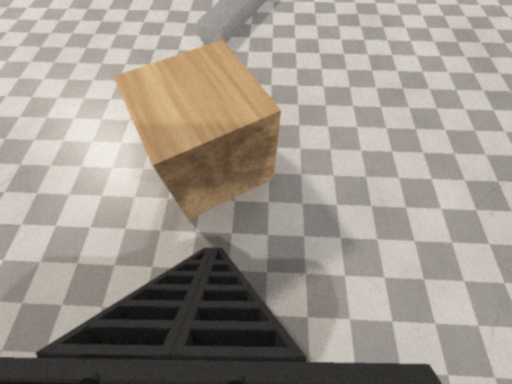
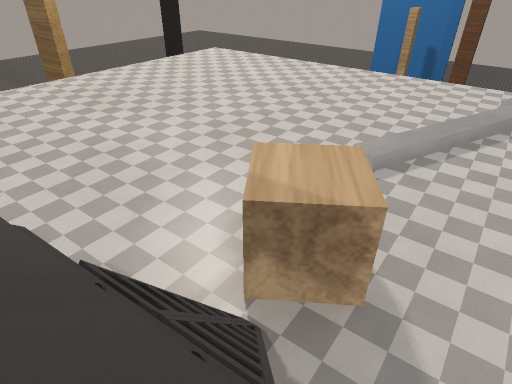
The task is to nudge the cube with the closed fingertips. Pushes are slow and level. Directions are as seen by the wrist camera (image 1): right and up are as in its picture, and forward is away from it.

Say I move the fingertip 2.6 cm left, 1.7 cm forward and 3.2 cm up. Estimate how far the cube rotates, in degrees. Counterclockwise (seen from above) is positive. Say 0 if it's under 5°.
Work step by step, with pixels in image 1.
The push goes from (213, 259) to (172, 195).
In image 1, it goes mostly up.
The center of mass is at (204, 134). Projected to the push's height, it's at (209, 152).
The push's line passes left of the center of mass.
Pushing up, left of the center of mass, turns it clockwise.
Answer: -18

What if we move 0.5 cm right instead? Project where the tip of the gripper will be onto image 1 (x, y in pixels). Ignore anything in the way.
(224, 259)

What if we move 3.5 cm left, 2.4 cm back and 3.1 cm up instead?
(116, 199)
